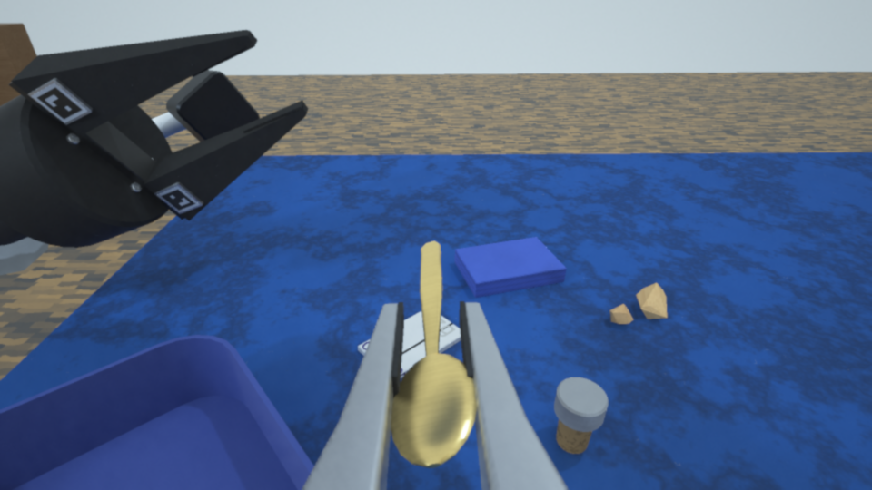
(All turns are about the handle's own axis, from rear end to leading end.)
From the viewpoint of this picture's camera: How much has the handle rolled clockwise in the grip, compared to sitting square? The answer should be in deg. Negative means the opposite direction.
-18
